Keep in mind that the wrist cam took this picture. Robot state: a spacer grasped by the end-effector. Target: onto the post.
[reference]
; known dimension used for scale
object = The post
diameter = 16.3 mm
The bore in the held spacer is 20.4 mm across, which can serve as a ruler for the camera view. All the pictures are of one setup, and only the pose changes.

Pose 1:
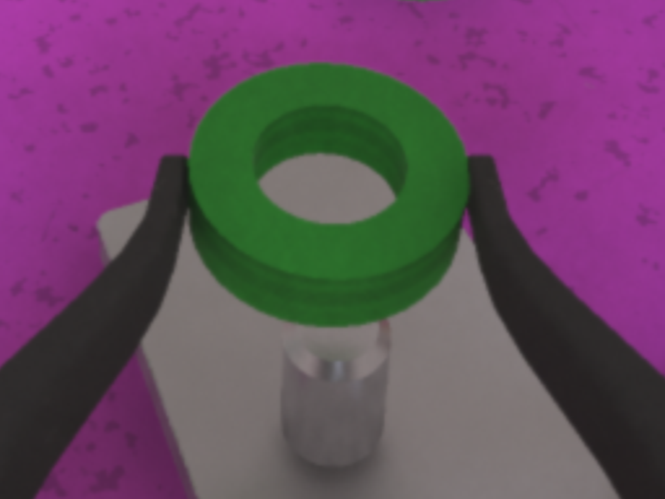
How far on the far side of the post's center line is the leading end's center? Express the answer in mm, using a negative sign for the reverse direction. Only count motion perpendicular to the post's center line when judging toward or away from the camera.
-3.0
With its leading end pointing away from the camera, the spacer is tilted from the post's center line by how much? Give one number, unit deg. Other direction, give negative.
1
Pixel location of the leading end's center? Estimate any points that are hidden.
(324, 211)
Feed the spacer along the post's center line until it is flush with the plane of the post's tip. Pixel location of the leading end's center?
(319, 342)

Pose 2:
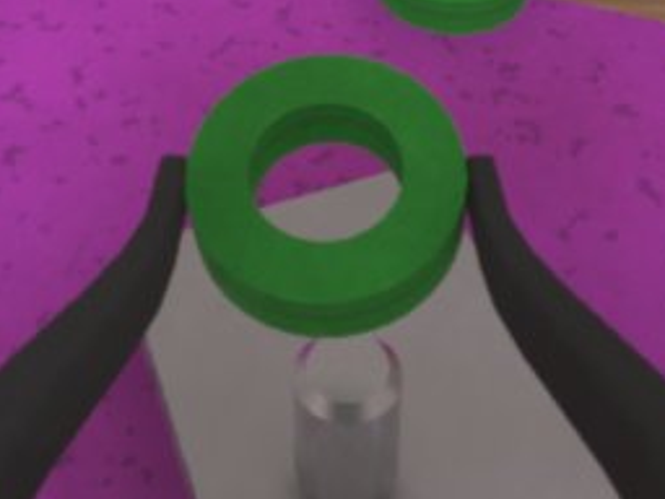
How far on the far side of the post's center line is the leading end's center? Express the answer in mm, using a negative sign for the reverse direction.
1.3
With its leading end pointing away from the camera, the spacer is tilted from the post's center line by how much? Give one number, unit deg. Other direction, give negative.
13
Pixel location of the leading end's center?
(329, 207)
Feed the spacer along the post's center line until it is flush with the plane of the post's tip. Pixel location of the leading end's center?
(329, 358)

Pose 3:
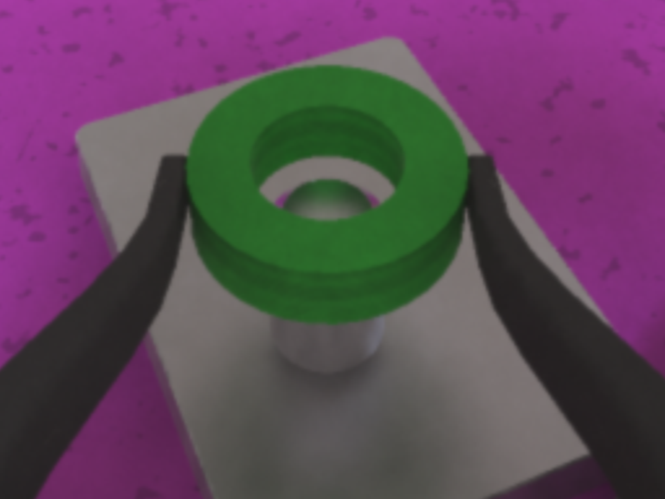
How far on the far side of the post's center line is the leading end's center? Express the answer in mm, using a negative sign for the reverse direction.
0.0
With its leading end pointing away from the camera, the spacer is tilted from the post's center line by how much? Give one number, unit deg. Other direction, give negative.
0
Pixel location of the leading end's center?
(327, 211)
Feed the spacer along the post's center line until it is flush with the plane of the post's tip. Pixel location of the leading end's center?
(327, 212)

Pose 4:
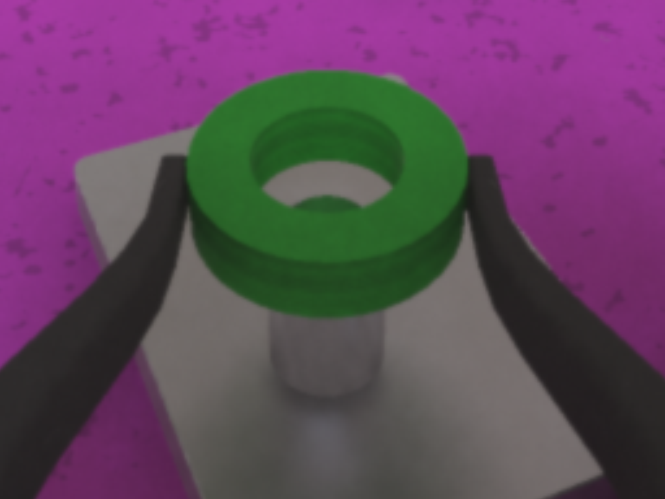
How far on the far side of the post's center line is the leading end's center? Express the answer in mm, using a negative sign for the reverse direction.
1.9
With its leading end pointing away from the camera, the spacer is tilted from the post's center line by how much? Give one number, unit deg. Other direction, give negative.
1
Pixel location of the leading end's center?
(327, 212)
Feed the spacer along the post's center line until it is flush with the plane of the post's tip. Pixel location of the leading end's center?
(327, 217)

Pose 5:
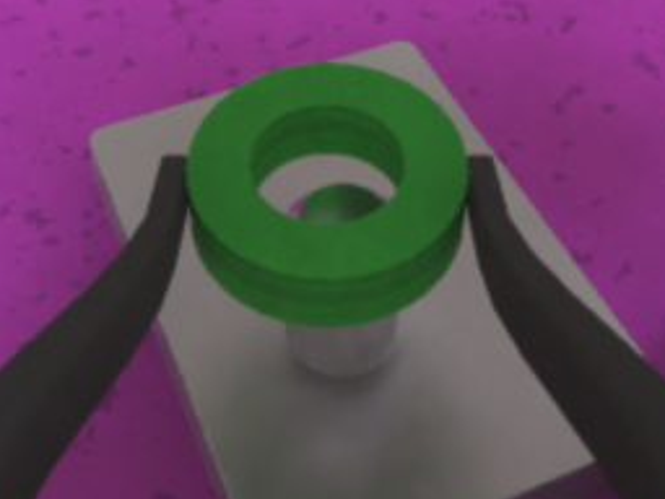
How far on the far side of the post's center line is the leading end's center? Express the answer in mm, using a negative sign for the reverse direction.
-0.1
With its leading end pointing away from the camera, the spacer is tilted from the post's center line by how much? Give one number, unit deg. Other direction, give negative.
2
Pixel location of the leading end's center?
(327, 211)
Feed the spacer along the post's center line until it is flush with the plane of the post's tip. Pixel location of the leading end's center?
(327, 217)

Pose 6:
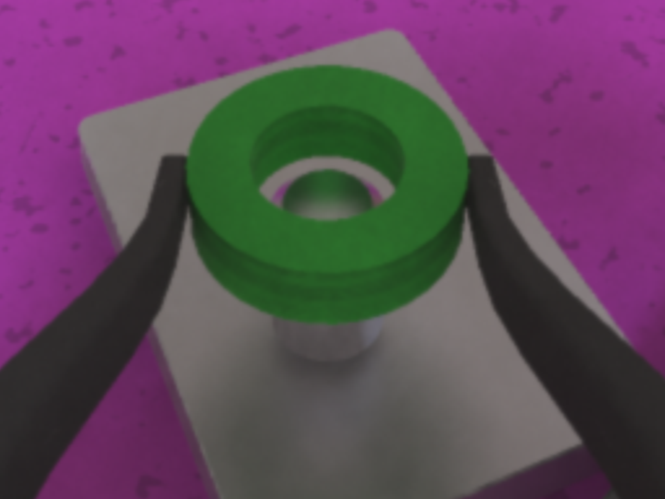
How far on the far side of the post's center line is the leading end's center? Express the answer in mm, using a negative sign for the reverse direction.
-1.8
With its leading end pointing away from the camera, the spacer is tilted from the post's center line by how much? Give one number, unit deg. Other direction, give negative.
0
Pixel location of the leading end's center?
(327, 211)
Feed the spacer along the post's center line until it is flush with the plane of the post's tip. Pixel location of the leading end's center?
(327, 212)
